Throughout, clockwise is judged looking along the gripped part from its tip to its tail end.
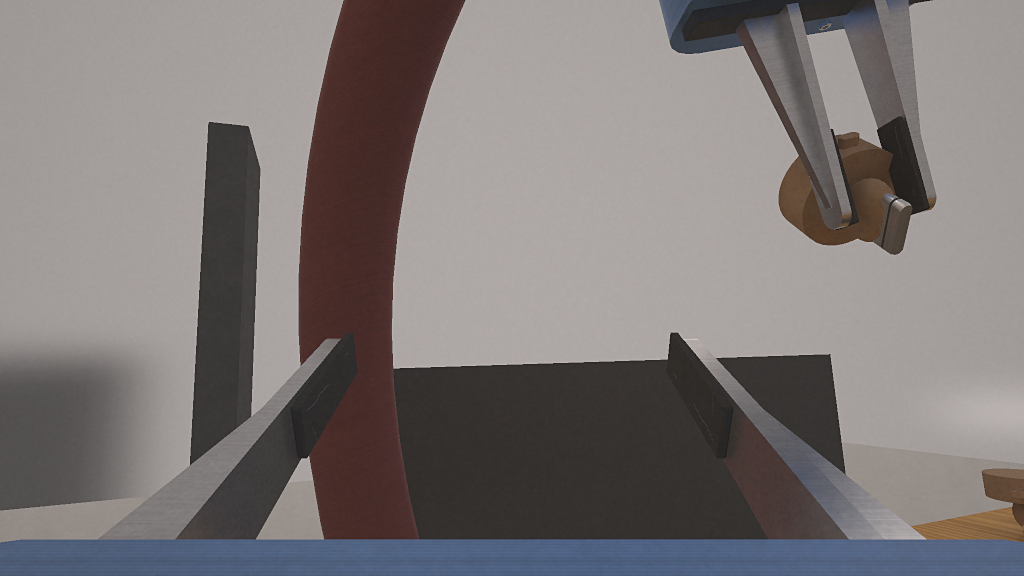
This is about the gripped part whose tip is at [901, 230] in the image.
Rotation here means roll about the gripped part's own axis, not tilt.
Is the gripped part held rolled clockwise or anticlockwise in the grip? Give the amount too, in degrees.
anticlockwise, 7 degrees
